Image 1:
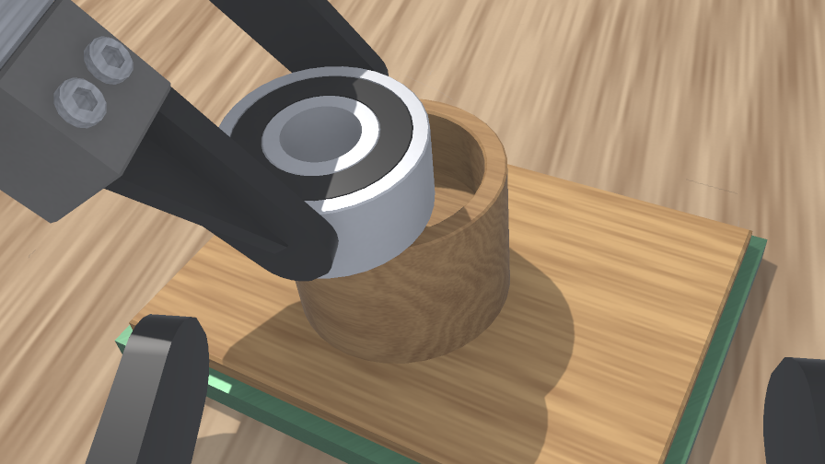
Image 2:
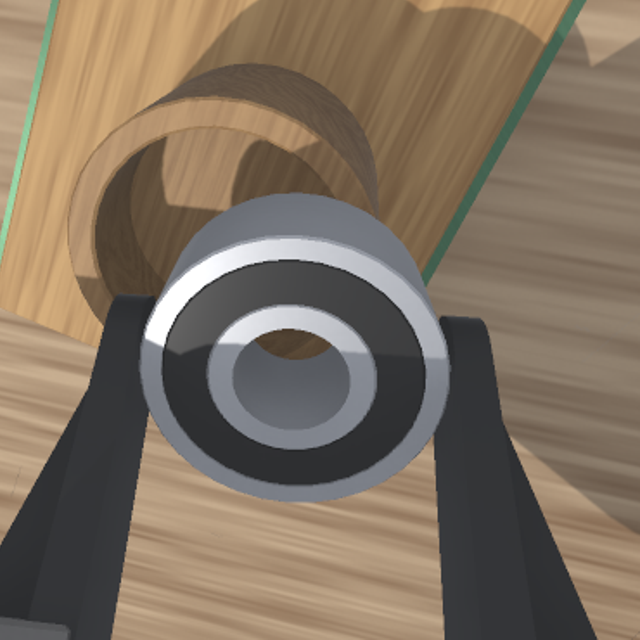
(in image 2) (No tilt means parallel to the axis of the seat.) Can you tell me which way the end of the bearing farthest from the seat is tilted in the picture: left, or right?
Right
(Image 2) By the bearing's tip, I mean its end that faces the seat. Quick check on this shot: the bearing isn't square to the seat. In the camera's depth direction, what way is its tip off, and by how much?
Away from the camera, 3°
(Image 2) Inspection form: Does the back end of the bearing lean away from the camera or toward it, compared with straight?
The back end leans 3° toward the camera.
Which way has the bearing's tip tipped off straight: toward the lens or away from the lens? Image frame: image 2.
Away from the lens, by 3°.
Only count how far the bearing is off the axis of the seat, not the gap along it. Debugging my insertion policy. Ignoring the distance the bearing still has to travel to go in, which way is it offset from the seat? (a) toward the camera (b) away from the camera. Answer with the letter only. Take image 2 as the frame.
b
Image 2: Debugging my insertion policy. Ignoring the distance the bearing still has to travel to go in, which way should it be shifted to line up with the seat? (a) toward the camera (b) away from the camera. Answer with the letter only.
a
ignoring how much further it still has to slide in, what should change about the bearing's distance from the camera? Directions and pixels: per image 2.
make it closer
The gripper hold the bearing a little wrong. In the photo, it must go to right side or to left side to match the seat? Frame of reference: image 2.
Left side
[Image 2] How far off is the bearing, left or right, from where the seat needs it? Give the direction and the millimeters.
13 mm right
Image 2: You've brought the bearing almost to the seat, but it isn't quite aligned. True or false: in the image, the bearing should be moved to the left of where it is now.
True
